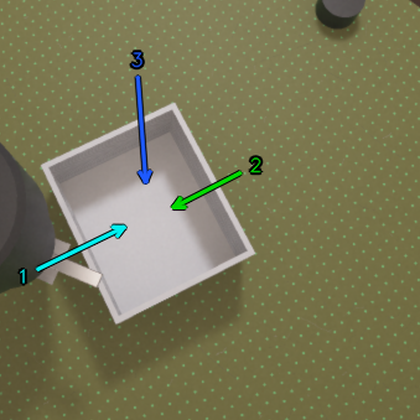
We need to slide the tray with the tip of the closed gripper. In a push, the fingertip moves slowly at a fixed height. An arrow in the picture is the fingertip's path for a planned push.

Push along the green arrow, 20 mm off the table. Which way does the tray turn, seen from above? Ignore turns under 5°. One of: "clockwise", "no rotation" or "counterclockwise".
no rotation
